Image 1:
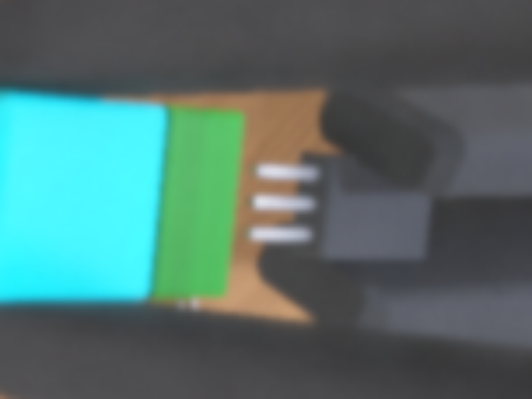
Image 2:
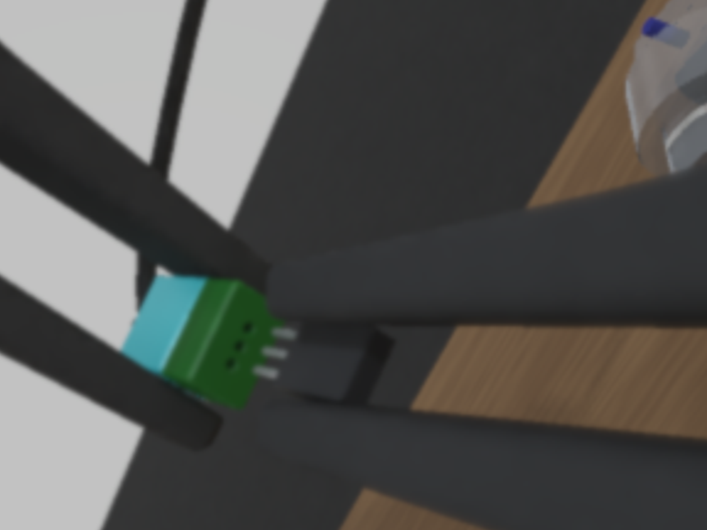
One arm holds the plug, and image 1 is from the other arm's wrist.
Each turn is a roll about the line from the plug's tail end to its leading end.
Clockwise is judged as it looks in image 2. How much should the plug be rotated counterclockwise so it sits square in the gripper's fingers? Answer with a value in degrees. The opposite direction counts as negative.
23
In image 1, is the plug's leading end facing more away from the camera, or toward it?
Toward
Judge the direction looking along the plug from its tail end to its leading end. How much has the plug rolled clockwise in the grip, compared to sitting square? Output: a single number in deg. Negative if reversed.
23
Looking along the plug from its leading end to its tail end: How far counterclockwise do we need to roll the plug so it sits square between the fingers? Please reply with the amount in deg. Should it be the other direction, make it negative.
-23
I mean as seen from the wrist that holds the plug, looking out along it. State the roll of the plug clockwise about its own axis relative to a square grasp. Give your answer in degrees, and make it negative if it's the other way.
23
